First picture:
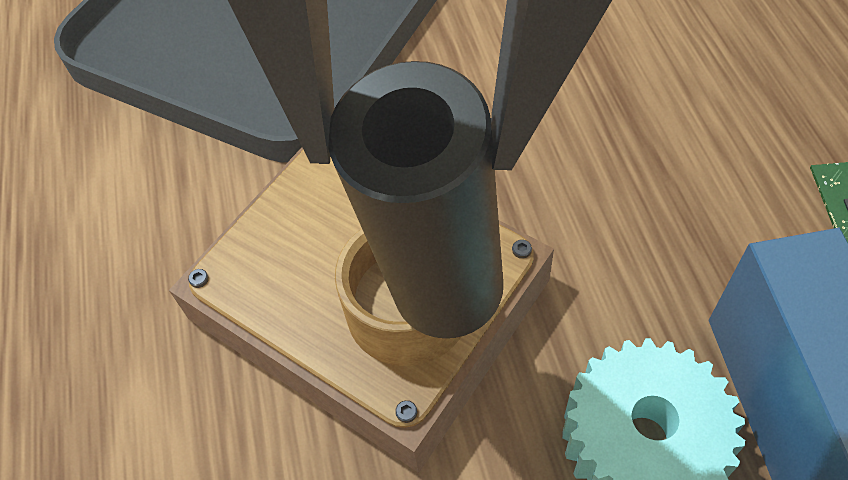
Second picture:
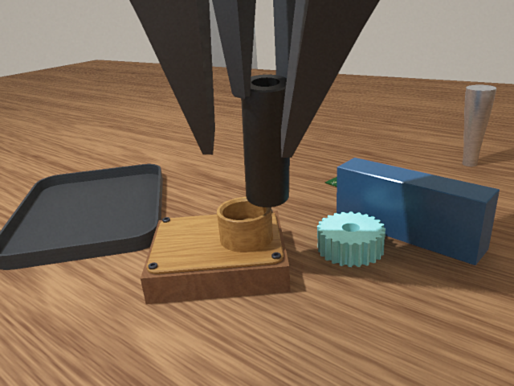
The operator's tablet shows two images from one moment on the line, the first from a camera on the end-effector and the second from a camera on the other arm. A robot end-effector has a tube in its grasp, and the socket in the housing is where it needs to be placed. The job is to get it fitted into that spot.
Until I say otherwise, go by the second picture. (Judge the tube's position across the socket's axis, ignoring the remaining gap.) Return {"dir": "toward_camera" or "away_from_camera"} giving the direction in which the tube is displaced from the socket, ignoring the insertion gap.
{"dir": "toward_camera"}

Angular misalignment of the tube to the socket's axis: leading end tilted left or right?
Left

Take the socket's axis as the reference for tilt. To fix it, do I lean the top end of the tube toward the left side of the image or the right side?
Left side

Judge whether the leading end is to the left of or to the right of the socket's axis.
Right

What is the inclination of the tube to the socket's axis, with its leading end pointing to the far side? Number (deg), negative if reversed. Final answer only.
8

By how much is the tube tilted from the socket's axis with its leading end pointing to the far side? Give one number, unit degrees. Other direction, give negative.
8

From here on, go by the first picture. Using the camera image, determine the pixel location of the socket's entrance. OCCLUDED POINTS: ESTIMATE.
[401, 270]

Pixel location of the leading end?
[447, 284]

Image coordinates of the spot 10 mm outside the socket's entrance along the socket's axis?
[398, 253]

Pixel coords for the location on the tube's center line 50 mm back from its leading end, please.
[428, 208]

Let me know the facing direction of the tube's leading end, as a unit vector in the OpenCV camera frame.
[0.12, 0.41, 0.91]

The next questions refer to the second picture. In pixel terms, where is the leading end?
[267, 195]

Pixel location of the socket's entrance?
[244, 208]

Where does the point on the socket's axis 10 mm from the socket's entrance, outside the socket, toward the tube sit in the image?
[243, 196]

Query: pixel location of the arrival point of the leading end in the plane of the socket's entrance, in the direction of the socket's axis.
[268, 207]

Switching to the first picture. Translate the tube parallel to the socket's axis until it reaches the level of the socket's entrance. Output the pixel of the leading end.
[448, 301]
